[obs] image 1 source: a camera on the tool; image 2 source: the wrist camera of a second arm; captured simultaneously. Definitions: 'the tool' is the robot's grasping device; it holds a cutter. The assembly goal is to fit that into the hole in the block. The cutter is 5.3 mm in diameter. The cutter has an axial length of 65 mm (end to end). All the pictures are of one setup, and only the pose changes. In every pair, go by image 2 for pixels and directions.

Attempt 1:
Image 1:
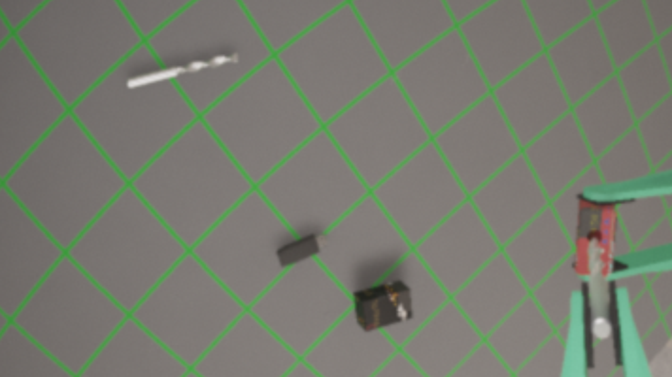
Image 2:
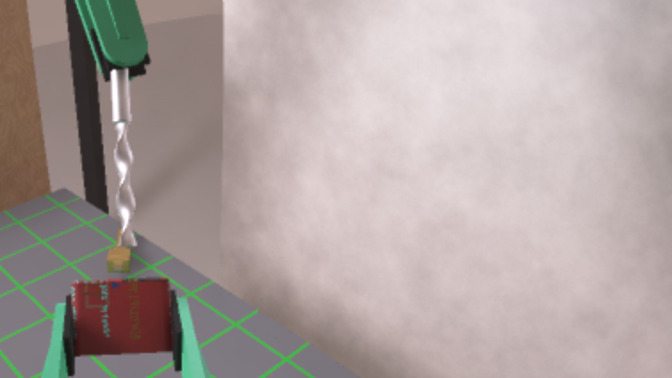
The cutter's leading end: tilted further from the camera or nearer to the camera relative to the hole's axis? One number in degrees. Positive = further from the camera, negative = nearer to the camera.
0
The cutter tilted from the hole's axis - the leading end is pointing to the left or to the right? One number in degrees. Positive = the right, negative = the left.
0
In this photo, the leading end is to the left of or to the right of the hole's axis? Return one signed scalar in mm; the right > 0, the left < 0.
0.0
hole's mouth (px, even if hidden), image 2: [129, 280]
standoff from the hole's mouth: 9.6 mm

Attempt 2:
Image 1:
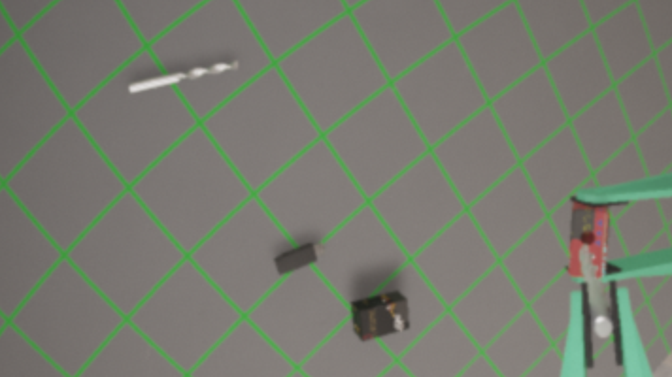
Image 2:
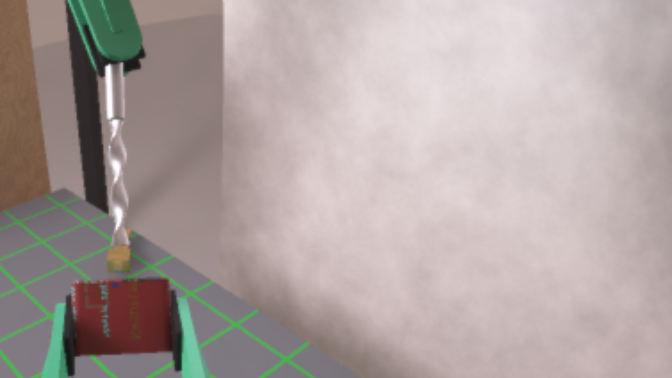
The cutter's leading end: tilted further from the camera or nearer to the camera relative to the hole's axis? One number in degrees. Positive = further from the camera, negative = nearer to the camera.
3
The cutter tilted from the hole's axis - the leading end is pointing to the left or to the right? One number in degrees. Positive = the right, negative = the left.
0
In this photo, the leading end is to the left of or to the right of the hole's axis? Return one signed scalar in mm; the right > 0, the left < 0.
-2.0
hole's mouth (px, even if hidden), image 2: [129, 280]
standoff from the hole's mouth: 10.1 mm

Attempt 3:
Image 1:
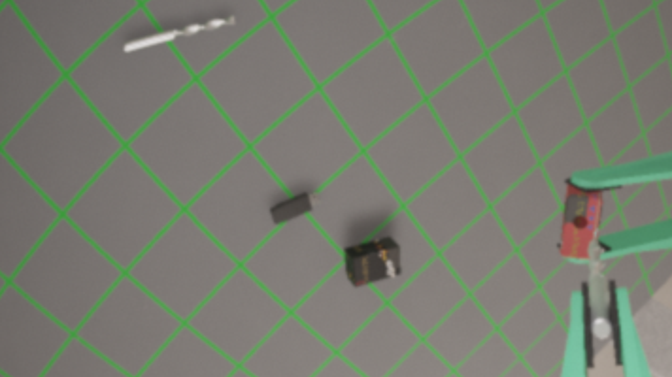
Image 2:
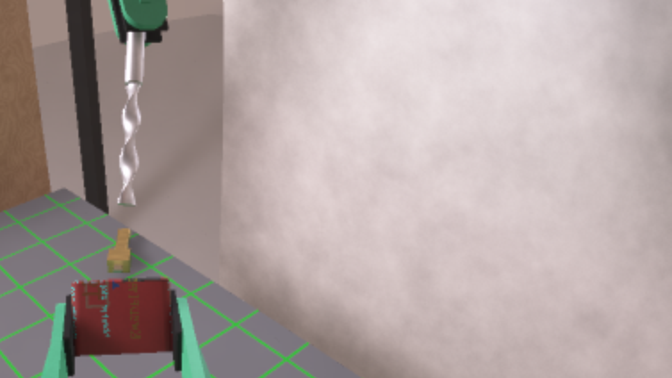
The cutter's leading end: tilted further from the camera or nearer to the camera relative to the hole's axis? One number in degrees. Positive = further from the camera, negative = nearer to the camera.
-1
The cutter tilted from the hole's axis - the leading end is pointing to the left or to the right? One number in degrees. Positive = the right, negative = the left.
-6
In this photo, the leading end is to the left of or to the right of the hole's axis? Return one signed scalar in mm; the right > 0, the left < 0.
0.3
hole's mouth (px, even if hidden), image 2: [129, 280]
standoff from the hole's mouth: 20.1 mm

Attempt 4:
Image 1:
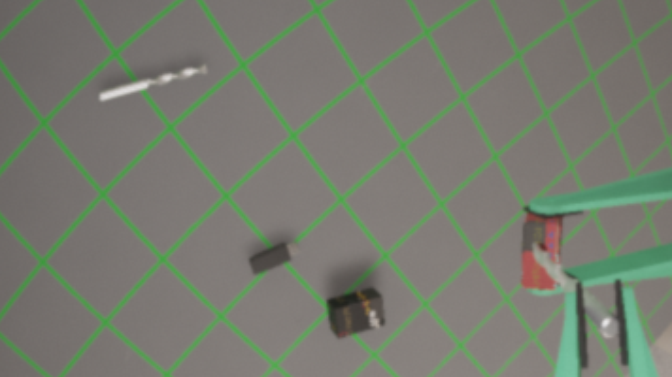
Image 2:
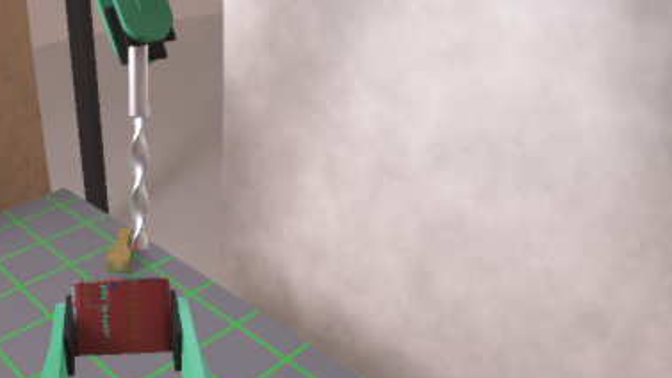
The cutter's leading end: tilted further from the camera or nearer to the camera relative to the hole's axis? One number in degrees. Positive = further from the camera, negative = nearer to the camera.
20
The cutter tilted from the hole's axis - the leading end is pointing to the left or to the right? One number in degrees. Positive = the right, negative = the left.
-2
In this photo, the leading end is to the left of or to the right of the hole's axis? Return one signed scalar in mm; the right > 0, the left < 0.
3.2
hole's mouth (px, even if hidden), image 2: [129, 280]
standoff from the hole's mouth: 8.9 mm

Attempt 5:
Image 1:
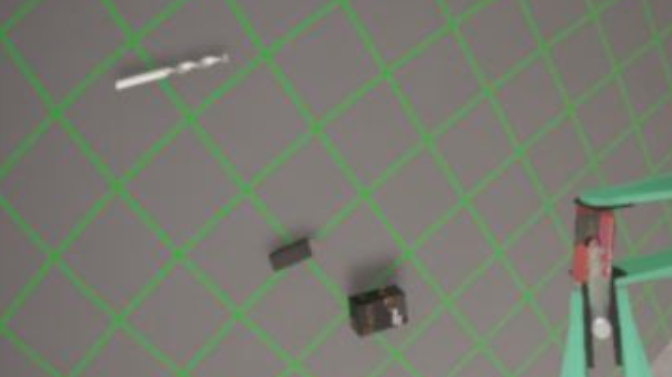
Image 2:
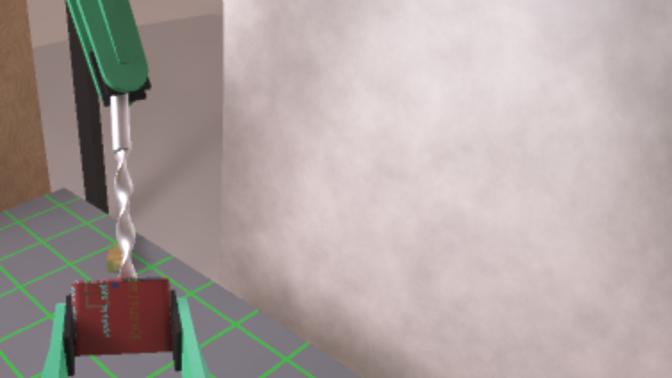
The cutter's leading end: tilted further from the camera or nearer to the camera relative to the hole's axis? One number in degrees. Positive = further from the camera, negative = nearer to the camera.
0
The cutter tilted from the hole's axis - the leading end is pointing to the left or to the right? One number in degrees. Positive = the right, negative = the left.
0
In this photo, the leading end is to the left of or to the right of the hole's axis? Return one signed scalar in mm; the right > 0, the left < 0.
-0.4
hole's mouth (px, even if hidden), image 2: [129, 280]
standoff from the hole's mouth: 0.7 mm
